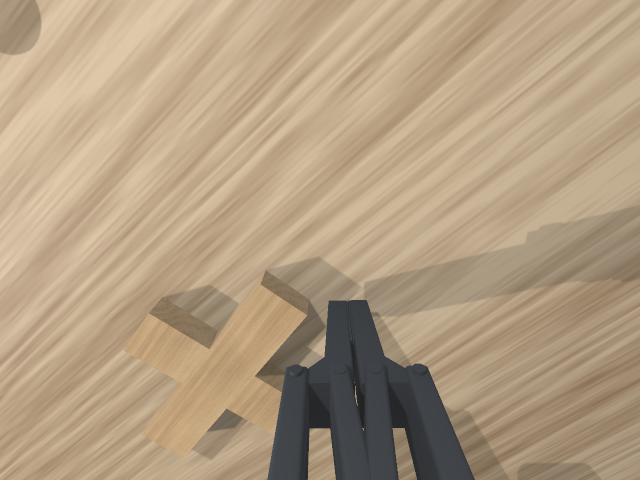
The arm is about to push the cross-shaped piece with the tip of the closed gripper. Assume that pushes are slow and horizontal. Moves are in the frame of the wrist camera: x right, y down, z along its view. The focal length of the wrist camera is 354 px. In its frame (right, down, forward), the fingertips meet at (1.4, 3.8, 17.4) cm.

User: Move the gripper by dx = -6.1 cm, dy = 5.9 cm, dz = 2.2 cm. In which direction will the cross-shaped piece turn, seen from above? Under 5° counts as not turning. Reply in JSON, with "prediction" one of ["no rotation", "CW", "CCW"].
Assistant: {"prediction": "CW"}

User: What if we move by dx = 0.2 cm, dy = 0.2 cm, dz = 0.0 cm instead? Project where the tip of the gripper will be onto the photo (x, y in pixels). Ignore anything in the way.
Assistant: (352, 322)
